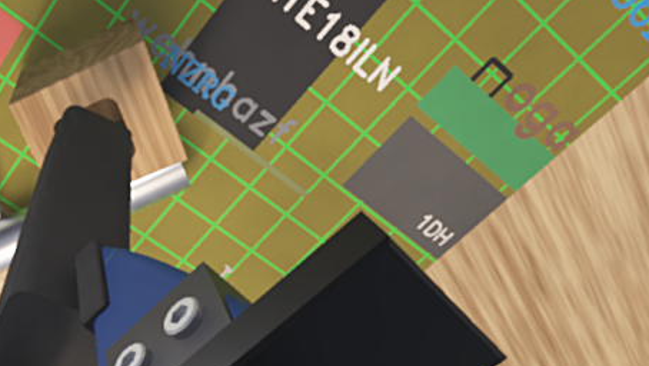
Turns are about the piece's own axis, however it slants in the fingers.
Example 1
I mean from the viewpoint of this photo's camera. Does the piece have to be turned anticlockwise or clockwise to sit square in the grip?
clockwise

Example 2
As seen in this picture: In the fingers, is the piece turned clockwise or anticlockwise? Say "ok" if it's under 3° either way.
anticlockwise
